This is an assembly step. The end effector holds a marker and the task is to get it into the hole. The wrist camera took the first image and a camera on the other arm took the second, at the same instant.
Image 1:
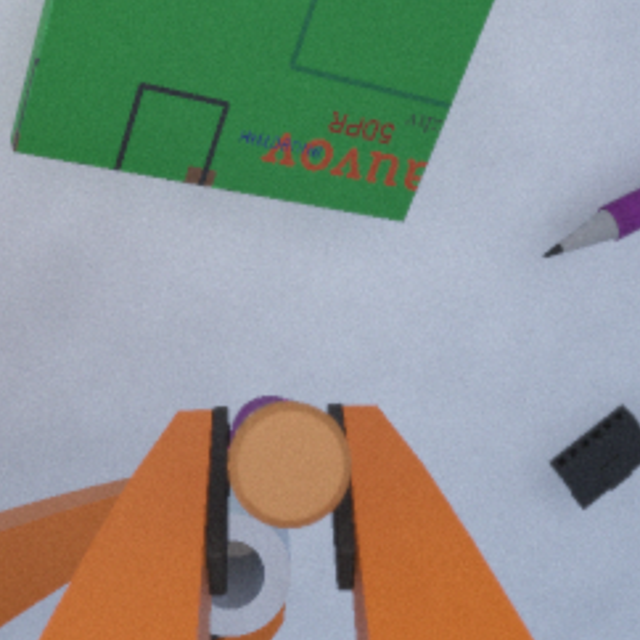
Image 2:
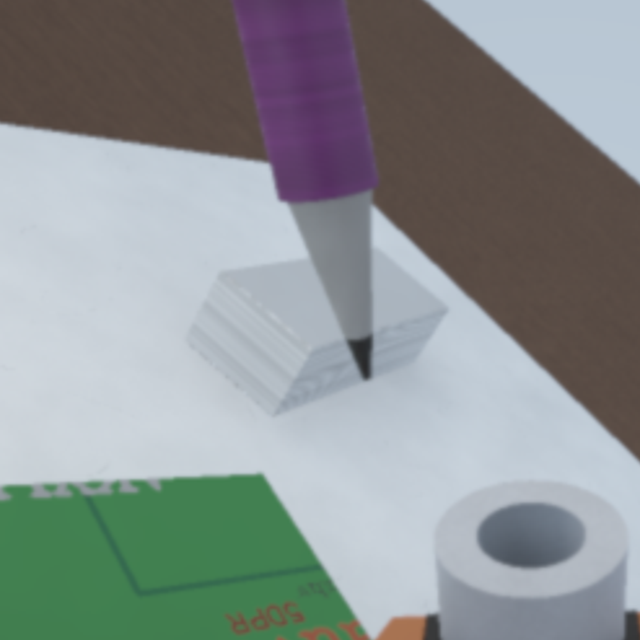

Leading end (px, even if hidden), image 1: [264, 428]
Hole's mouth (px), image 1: [230, 575]
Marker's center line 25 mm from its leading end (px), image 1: [269, 434]
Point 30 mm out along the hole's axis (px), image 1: [224, 632]
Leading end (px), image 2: [367, 378]
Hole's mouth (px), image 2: [531, 533]
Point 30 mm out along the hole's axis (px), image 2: [528, 322]
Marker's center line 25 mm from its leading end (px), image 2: [331, 206]
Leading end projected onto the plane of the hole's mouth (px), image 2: [374, 442]
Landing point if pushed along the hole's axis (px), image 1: [264, 418]
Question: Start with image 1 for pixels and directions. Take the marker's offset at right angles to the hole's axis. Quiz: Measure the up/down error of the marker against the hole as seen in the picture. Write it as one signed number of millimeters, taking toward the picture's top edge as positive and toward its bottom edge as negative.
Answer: +32 mm
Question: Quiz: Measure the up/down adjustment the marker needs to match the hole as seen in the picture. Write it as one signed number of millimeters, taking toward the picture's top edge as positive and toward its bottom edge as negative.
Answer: -32 mm
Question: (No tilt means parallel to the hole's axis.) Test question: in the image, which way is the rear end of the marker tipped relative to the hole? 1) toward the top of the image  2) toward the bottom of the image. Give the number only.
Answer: 1
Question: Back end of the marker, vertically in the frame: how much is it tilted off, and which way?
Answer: 9°, up
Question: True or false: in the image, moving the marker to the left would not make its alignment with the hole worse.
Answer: True
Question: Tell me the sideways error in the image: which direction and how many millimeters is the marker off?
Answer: Right, 7 mm
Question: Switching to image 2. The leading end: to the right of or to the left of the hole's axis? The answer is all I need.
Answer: Left
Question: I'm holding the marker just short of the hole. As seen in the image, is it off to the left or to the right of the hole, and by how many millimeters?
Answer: To the left, 21 mm
